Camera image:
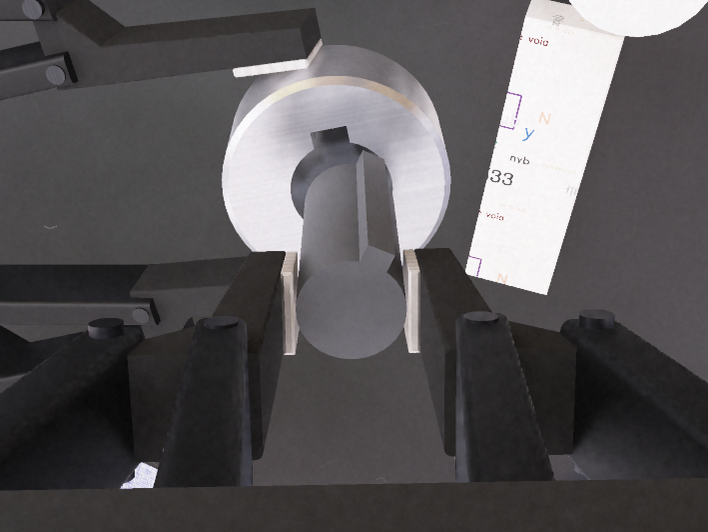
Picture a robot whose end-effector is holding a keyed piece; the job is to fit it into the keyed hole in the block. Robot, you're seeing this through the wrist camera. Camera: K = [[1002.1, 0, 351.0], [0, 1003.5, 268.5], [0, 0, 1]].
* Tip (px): (349, 206)
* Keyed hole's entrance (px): (341, 189)
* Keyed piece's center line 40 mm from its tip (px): (350, 289)
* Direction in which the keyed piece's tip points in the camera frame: [-0.01, -0.44, 0.90]
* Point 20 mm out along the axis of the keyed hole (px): (342, 231)
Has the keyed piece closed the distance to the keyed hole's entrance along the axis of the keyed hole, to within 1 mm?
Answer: Yes
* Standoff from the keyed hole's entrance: 1 mm
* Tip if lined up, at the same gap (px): (341, 191)
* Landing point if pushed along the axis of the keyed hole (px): (349, 204)
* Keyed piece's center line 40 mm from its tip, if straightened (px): (352, 300)
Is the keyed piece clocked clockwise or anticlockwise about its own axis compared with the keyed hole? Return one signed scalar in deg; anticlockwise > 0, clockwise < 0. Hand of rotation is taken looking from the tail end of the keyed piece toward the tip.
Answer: -35
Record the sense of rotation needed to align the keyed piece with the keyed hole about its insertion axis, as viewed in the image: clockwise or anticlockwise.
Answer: anticlockwise
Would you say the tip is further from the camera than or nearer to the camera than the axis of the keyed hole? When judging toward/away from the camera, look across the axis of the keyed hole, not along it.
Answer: Further
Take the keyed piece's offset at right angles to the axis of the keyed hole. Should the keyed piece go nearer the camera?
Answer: Yes
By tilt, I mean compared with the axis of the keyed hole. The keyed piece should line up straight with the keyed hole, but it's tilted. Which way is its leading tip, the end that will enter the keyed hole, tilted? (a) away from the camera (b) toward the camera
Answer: a
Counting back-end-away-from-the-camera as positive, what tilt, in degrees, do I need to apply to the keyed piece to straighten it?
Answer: 3 degrees
